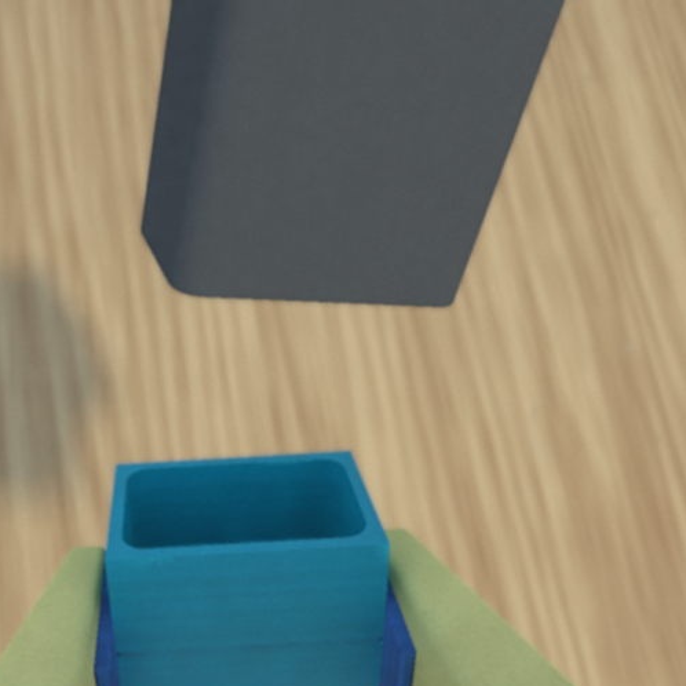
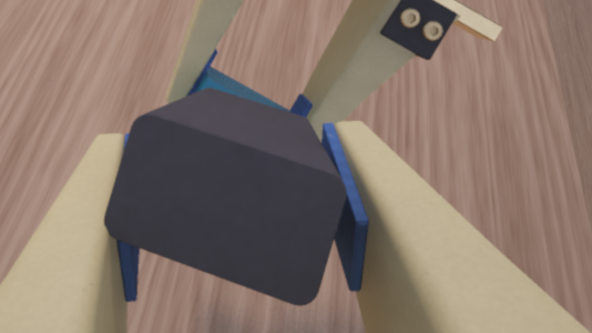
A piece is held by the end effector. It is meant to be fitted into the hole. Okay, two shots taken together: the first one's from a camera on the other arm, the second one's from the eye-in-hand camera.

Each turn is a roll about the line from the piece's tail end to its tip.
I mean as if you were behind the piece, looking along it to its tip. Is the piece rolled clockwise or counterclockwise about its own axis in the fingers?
Clockwise
